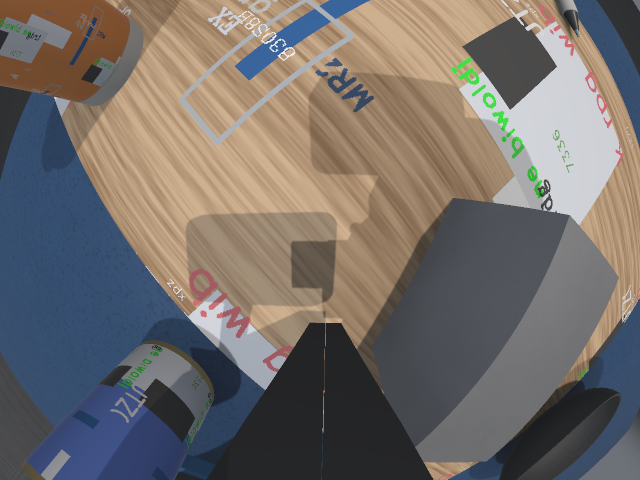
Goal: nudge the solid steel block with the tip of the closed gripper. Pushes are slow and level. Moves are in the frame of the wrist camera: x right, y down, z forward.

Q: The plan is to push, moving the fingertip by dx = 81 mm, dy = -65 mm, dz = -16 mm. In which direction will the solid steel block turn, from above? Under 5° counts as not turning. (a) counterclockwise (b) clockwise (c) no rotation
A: b

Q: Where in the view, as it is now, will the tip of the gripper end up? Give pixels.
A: (512, 184)

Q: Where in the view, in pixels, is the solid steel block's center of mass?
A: (482, 326)

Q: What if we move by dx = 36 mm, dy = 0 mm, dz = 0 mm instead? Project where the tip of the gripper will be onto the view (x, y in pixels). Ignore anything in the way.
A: (406, 333)

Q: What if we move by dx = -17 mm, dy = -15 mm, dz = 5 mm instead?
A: (286, 300)

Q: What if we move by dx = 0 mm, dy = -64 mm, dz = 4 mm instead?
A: (325, 186)
